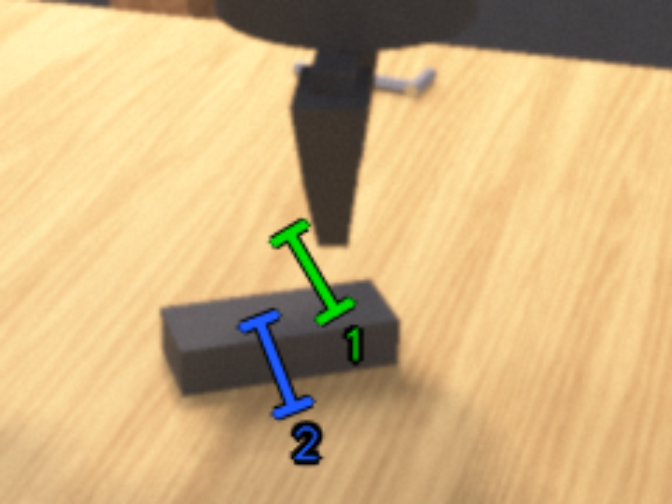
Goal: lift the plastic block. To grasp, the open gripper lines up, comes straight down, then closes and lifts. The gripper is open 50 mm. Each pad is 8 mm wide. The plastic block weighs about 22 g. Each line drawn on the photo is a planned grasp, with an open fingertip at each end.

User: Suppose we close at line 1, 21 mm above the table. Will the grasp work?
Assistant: No.
